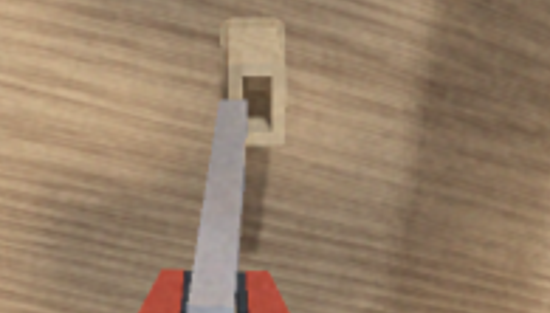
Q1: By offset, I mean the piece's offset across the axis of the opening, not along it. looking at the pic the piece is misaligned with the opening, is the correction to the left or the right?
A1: to the right

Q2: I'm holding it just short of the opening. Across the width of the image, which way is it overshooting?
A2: To the left.

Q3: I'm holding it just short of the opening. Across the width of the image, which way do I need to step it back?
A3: To the right.

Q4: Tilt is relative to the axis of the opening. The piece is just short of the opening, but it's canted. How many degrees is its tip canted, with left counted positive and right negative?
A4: -2.7°

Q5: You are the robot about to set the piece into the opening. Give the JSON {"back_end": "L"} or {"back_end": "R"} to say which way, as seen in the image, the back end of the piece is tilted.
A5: {"back_end": "L"}

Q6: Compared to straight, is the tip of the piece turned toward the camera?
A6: No

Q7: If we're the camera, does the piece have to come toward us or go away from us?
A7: toward us
